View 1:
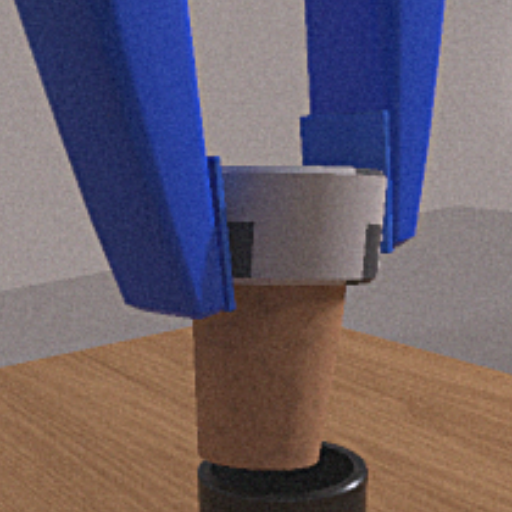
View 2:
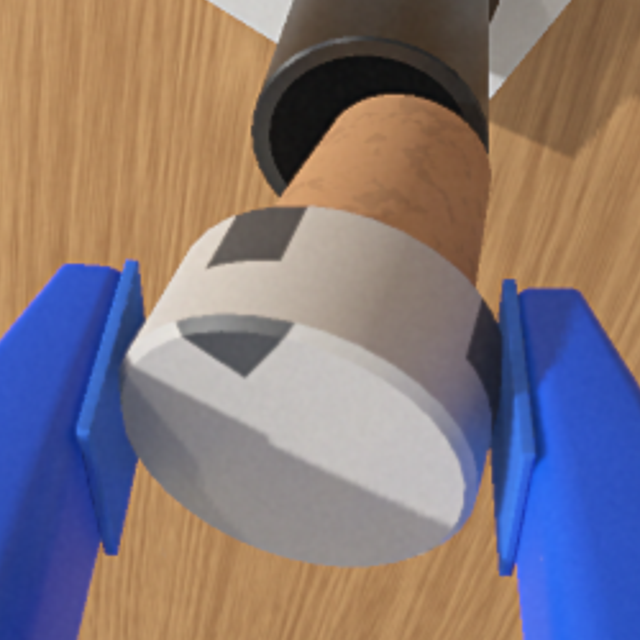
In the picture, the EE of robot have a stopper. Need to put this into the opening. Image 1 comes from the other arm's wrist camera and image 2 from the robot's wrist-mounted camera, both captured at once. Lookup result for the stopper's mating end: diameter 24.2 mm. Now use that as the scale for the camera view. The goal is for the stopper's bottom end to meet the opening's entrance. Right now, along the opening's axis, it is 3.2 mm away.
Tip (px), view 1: (257, 456)
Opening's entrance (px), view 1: (281, 466)
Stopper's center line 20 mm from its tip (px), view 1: (265, 338)
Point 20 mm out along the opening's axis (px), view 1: (280, 354)
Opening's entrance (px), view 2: (368, 144)
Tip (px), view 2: (407, 167)
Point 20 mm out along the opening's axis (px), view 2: (351, 243)
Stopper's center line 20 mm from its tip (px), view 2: (363, 274)
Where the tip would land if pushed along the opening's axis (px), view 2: (409, 152)
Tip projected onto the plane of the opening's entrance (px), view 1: (257, 473)

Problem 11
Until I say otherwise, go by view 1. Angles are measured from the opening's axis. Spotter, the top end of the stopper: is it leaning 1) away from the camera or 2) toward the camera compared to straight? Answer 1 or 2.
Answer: 1

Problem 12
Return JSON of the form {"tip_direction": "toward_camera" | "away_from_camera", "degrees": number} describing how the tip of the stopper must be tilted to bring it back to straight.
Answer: {"tip_direction": "away_from_camera", "degrees": 9}

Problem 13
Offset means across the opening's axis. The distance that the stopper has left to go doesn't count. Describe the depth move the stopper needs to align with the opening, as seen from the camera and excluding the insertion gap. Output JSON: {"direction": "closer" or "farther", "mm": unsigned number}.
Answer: {"direction": "farther", "mm": 3}

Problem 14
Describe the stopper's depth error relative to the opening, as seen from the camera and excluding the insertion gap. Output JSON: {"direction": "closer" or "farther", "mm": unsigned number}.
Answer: {"direction": "closer", "mm": 3}

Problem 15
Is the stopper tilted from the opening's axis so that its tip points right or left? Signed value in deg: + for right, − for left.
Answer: -5

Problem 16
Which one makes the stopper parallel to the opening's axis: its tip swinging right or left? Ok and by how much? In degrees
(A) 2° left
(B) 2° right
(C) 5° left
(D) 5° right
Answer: D

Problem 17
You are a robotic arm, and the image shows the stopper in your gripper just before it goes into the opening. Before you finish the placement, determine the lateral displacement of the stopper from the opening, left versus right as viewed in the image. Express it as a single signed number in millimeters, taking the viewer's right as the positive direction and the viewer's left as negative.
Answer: -4 mm

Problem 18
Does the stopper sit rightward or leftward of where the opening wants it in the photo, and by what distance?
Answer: Leftward, 4 mm
